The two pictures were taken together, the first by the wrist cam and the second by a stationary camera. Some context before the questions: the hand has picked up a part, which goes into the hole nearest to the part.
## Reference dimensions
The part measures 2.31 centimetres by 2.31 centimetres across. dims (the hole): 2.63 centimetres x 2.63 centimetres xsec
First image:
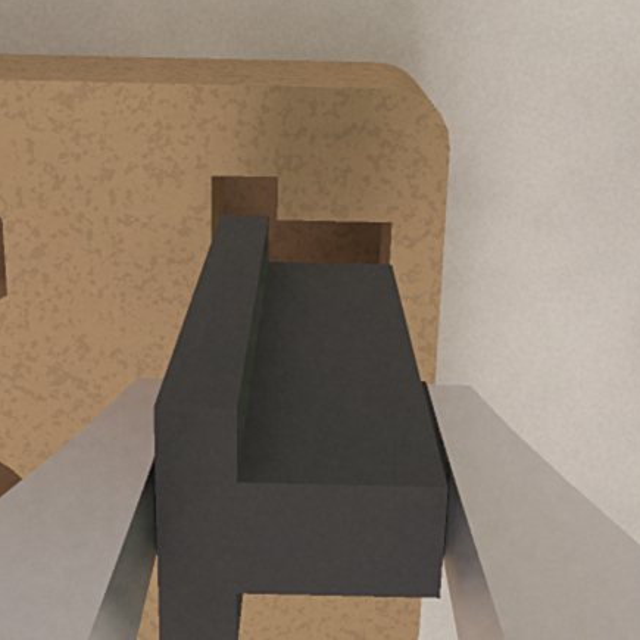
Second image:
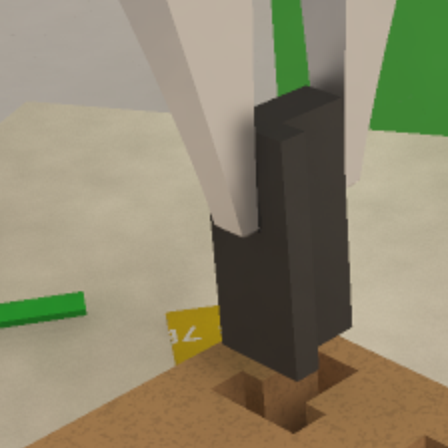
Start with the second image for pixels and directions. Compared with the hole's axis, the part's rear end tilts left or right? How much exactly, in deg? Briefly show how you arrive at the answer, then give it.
Tip at (298, 340)
50 mm back along its center line: (284, 126)
If it were straight, that would be at (284, 127)
The difference has a component of 0.1 px left
At about 5.03 px/mm, that's 0.1 / 5.03 = 0.0 mm
Its rear end leans asin(0.0 / 50) = 0° that way
So: 0°
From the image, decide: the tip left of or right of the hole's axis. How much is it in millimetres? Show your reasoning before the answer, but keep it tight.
Tip at (298, 340), hole at (295, 385)
Gap along the axis ≈ 11.4 mm
Pushed straight in, it lands at (301, 385)
Its miss has a component of 5.9 px right
Scale that way ≈ 4.58 px/mm
Offset = 5.9 / 4.58 = 1.3 mm
So: Right, 1.3 mm
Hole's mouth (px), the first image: (300, 264)
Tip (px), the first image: (305, 298)
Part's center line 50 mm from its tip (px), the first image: (300, 511)
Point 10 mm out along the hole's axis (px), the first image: (299, 287)
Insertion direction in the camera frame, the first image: [0.01, -0.26, 0.96]
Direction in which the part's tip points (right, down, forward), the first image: [0.01, -0.26, 0.96]
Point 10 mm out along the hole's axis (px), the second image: (292, 346)
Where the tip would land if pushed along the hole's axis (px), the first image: (306, 270)
